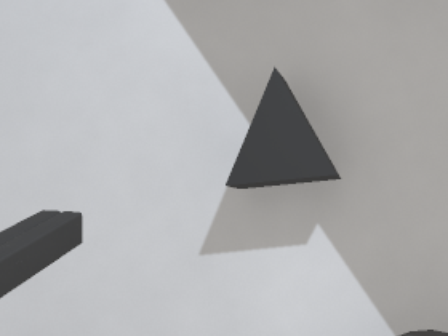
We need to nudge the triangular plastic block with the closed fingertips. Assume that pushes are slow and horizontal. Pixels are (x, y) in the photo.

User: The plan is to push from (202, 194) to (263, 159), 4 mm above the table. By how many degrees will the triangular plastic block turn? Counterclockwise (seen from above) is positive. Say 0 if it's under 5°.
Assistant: 18
